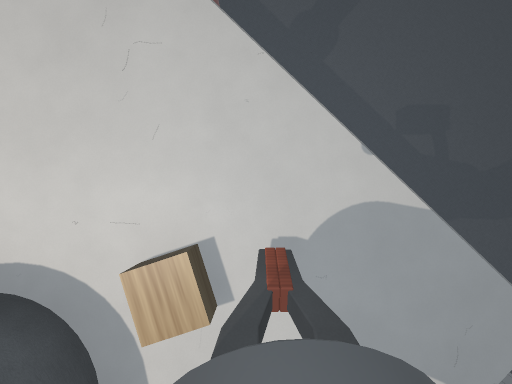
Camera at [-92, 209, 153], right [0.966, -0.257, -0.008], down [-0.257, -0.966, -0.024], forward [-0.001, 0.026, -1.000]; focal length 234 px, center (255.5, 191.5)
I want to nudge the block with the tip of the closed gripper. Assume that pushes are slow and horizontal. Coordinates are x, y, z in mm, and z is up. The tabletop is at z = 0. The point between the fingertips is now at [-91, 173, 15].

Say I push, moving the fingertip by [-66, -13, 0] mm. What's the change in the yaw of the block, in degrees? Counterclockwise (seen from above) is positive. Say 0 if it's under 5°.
-41

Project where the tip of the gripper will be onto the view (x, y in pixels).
[171, 307]

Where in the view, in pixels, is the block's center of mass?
[172, 291]

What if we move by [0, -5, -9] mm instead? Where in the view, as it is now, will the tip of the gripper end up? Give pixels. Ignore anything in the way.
[275, 261]
